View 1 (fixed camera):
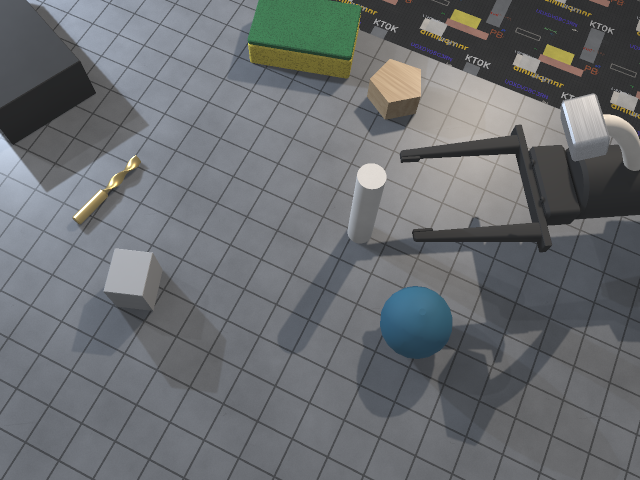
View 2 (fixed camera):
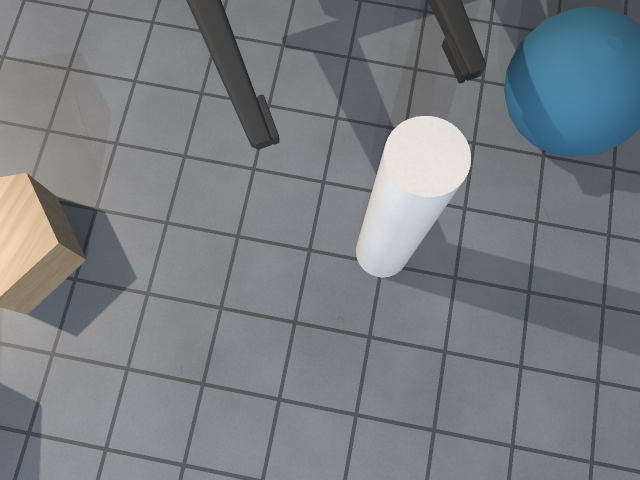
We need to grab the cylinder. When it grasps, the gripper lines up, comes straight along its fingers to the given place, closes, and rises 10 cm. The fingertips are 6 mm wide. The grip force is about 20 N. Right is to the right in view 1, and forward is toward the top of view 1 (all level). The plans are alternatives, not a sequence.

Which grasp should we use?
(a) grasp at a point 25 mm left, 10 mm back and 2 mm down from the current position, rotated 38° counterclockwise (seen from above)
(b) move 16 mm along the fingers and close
(a)
